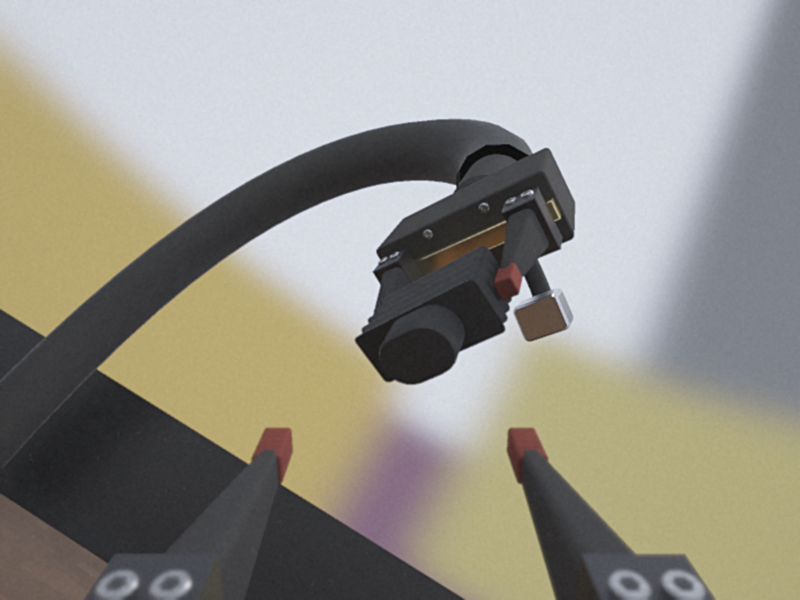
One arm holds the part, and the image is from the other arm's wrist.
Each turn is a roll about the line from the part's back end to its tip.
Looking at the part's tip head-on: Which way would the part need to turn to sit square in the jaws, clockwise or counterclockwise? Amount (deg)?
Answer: 5° clockwise

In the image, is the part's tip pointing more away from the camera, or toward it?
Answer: toward
